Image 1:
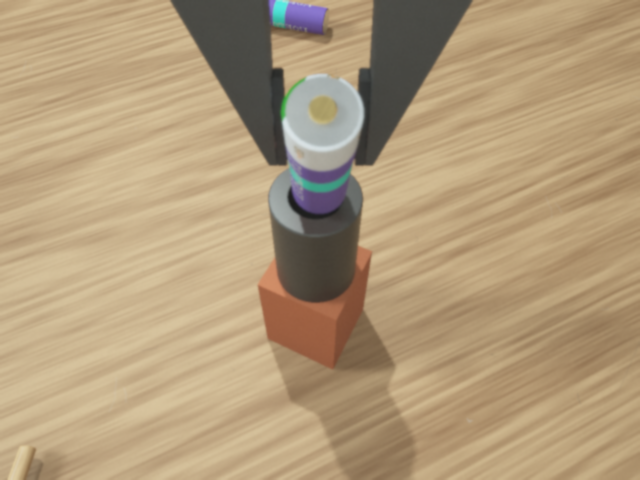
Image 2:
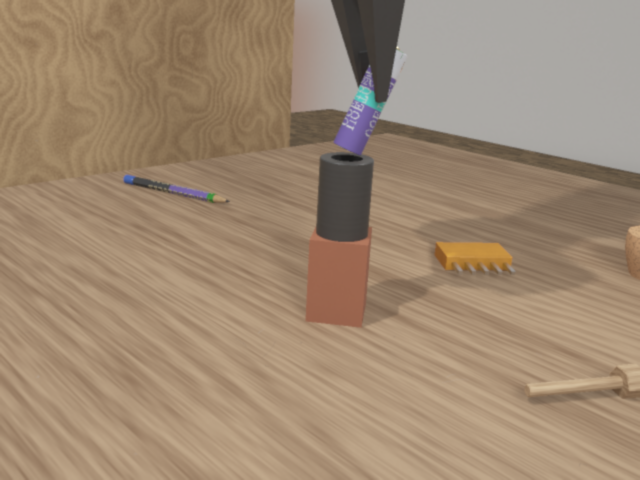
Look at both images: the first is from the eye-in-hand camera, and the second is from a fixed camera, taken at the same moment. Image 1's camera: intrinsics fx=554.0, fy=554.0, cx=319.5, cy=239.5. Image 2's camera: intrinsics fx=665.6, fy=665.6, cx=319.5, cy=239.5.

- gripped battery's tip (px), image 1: [319, 187]
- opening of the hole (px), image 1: [315, 196]
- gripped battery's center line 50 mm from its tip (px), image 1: [322, 111]
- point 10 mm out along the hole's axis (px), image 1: [315, 171]
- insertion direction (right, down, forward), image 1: [0.00, 0.55, 0.84]
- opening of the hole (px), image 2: [346, 157]
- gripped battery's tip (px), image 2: [346, 149]
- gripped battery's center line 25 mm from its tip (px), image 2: [370, 100]
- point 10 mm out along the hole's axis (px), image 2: [348, 136]
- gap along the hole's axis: 3.8 mm
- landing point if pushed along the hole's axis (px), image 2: [346, 157]
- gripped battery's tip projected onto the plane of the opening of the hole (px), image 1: [319, 196]
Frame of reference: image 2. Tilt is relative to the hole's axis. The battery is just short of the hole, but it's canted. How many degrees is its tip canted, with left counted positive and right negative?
+22°
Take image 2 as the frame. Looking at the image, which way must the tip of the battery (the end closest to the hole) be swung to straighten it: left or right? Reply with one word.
right
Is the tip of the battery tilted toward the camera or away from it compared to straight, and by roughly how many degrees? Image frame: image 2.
Toward the camera, 9°
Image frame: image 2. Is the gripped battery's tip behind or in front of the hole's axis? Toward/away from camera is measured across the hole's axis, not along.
behind
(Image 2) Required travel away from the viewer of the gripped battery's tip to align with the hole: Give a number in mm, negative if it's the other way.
-1.0
